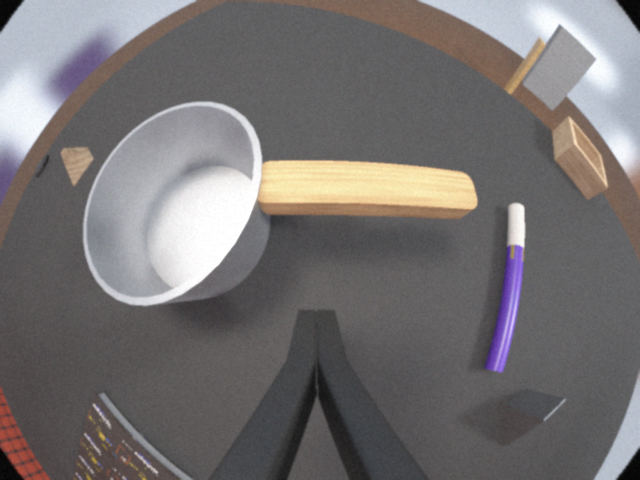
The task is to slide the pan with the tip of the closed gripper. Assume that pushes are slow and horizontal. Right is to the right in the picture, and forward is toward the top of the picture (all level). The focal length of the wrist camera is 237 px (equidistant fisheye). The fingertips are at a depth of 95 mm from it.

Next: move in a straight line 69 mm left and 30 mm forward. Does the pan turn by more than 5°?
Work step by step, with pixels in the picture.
The push goes from (316, 331) to (177, 260).
In the picture, it goes mostly left.
The center of mass is at (194, 212). Projected to the push's height, it's at (174, 195).
The push's line passes below the center of mass.
Pushing left, below the center of mass, turns it clockwise.
Answer: Yes

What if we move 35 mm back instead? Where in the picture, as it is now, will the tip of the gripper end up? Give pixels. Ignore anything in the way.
(316, 406)

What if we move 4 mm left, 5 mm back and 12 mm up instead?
(305, 347)
